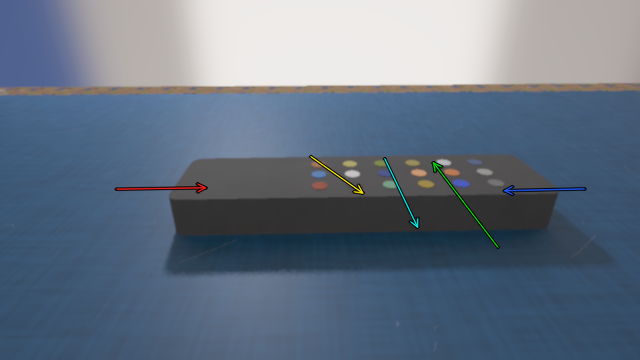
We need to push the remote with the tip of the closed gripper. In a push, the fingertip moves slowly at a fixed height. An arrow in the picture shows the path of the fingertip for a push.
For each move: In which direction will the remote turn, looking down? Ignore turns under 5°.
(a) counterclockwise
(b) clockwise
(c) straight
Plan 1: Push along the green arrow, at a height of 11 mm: a
